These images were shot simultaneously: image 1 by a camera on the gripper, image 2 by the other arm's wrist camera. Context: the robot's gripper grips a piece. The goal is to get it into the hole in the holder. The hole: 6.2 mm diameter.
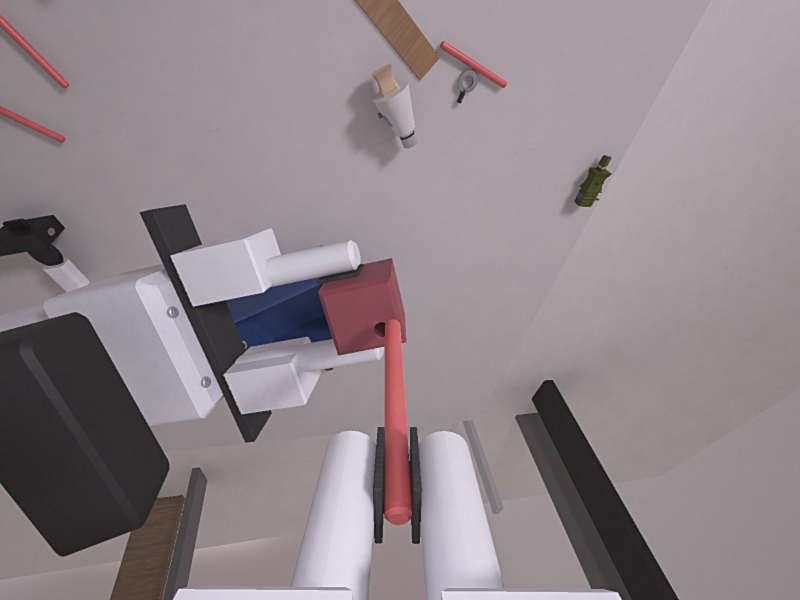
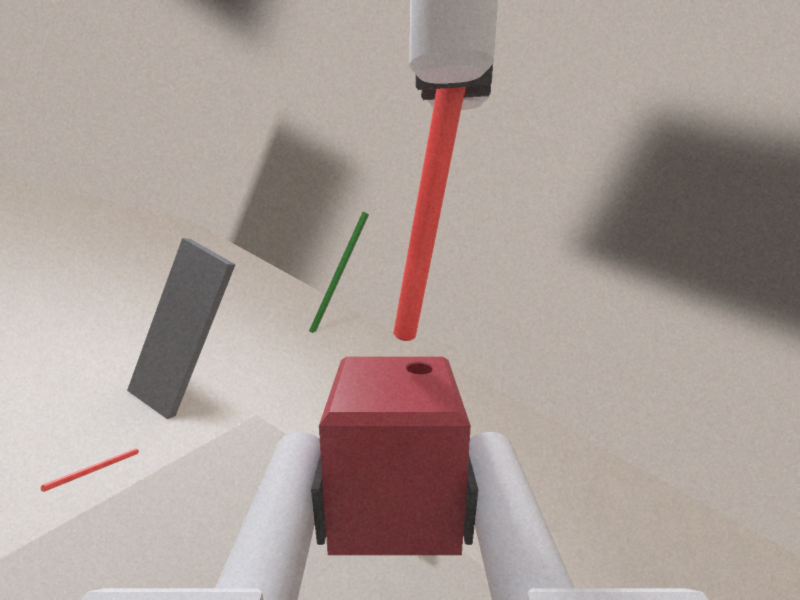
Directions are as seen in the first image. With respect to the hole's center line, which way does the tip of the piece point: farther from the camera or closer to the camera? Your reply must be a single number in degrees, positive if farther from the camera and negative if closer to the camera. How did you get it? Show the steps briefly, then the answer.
If it were straight, the piece would be seen about 23° from end-on
It's seen about 33° from end-on
Its tail end leans 33 - 23 = 10° farther from the camera, so its tip points closer to the camera
So: -10

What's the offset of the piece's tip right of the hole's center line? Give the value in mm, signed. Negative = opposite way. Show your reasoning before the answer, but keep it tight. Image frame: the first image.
Tip at [392, 324], hole at [381, 330]
Gap along the axis ≈ 5.5 mm
Pushed straight in, it lands at [392, 319]
Its miss has a component of 10.2 px right
Scale that way ≈ 2.57 px/mm
Offset = 10.2 / 2.57 = 4.0 mm
So: 4.0

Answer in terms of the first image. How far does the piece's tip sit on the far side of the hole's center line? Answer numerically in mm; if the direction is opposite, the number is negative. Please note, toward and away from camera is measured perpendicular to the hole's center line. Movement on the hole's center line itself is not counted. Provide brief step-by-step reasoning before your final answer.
The first image: tip at [392, 324], hole at [381, 330]
The second image: tip at [403, 337], hole at [419, 367]
Let g be the gap along the axis, d the offset away from the first image's camera, and s the offset to the right in the first image
s ≈ 4.0 mm
In the first image it looks -2.4 mm out along the axis: 0.41 g + 0.91 d - 0.03 s = -2.4
In the second image it looks 7.1 mm out along the axis: 0.9 g - 0.09 d + 0.43 s = 7.1
Solving: g = 5.5 mm, d = -5.0 mm
So: -5.0

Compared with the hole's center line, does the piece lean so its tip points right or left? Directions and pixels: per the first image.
Left
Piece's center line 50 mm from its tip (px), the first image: [395, 432]
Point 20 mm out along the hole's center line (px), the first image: [379, 354]
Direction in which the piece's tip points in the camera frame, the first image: [-0.02, -0.50, 0.87]
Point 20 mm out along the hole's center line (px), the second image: [421, 285]
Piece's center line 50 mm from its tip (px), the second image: [445, 117]
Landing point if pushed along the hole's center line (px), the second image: [403, 358]
